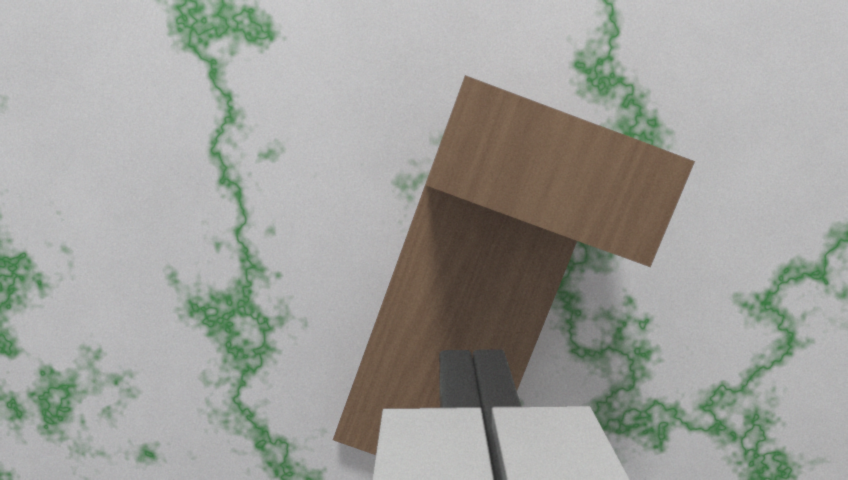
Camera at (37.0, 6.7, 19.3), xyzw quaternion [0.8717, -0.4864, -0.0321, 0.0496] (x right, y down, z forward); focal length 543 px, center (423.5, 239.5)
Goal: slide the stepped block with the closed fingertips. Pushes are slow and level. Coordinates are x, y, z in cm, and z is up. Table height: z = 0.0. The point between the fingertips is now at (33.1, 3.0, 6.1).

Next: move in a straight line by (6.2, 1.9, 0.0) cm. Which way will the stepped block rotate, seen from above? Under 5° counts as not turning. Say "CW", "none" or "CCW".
none

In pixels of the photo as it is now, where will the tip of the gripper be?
(540, 130)

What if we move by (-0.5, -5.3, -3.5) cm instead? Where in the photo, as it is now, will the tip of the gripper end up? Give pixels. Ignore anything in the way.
(594, 437)

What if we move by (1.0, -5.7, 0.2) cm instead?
(683, 466)

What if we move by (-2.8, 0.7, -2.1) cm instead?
(394, 420)
